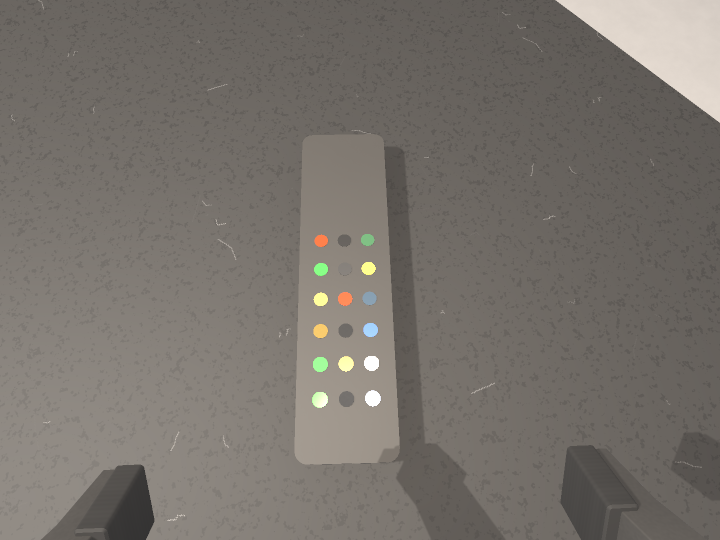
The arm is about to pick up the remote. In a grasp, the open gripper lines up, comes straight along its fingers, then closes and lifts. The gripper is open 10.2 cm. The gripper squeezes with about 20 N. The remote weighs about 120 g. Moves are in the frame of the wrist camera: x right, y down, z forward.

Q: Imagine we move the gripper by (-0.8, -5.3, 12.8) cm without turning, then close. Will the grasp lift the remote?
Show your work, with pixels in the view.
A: Open fingertips: (243, 273) and (441, 266)
Their height above the table: 1.4 cm
Way in: clear.
The fingers overlap it by 1.1 cm from their tips.
Width at the pads: 4.5 cm
Once gripped, the pads press on it head-on.
Weight: about 120 g
Center of mass: (345, 282)
The pads can hold that.
Answer: Yes.

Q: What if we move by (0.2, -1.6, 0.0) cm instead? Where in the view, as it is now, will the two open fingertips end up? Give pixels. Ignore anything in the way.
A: (157, 426) and (570, 409)
